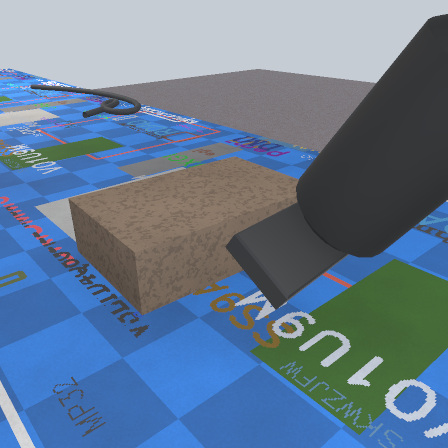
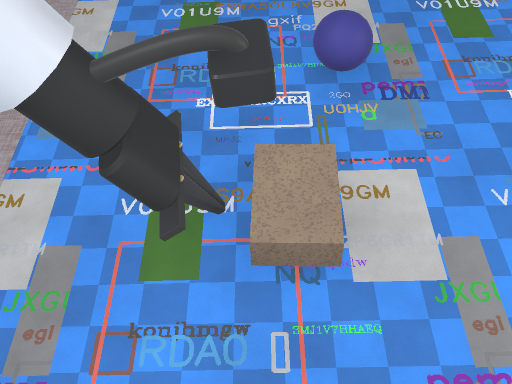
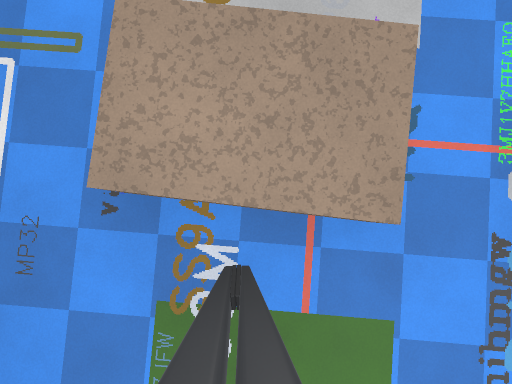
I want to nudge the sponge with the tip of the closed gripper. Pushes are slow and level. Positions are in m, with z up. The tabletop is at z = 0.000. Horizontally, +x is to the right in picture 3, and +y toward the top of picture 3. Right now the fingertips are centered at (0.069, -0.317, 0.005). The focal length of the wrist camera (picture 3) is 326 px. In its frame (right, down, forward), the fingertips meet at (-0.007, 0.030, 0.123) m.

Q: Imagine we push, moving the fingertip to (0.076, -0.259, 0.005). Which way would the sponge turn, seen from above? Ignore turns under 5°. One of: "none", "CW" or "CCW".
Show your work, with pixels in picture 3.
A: The push goes from (237, 271) to (253, 120).
In picture 3, it goes mostly up.
The center of mass is at (254, 118). Projected to the push's height, it's at (255, 124).
The push's line passes through the center of mass.
Pushing up, through the center of mass, slides it with almost no turn.
Answer: none
